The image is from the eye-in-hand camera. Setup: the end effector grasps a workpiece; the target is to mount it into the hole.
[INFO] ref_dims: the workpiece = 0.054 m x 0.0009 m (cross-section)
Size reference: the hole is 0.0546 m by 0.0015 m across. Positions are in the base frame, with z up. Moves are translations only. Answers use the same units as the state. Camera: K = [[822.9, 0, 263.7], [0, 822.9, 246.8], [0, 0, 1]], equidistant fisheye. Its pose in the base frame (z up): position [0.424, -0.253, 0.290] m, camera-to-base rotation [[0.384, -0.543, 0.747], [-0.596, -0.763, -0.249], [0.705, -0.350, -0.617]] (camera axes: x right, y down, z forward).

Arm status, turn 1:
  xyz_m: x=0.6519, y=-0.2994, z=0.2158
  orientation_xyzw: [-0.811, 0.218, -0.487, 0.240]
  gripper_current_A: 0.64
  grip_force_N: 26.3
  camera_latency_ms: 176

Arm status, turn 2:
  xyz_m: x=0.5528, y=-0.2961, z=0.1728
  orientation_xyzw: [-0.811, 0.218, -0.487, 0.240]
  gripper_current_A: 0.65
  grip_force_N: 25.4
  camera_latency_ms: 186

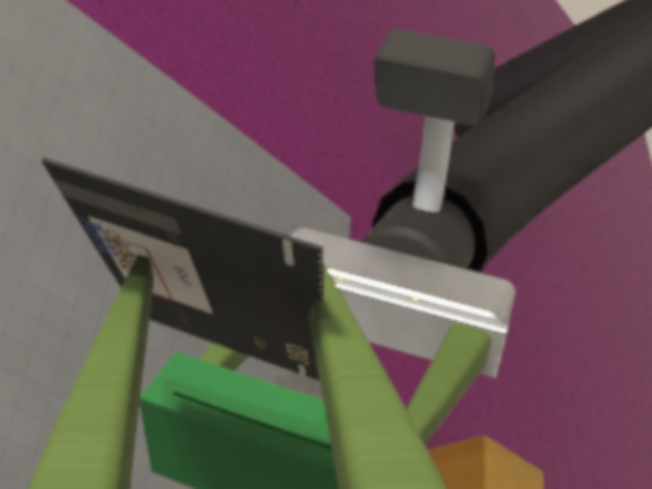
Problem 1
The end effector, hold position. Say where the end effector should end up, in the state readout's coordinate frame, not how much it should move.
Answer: x=0.5528, y=-0.2961, z=0.1728
